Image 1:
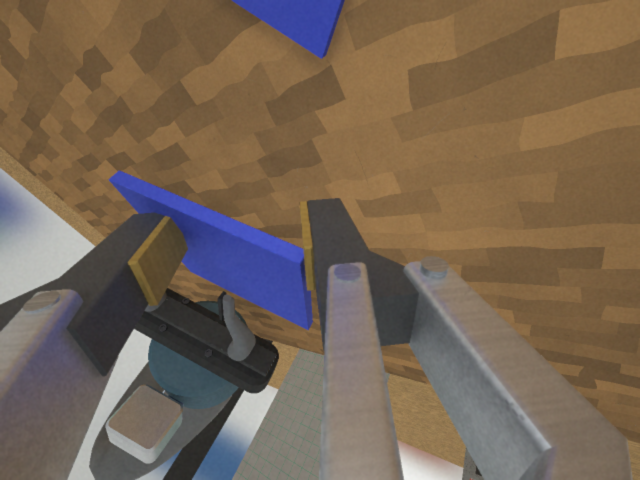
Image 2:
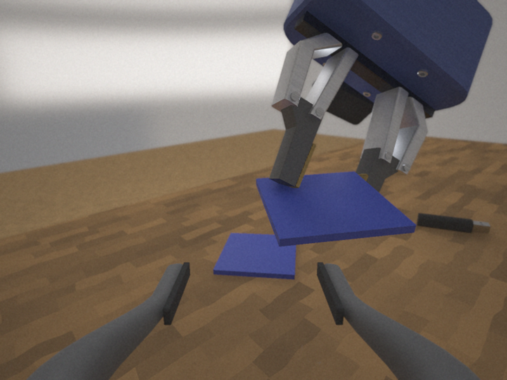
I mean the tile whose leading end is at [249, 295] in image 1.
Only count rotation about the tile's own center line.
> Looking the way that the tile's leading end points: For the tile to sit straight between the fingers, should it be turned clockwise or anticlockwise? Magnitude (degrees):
32 degrees anticlockwise
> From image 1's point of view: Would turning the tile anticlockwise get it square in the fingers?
yes
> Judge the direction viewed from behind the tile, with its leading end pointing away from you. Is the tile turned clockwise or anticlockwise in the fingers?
clockwise
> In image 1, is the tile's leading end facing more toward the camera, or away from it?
away
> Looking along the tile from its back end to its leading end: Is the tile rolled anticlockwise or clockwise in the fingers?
clockwise
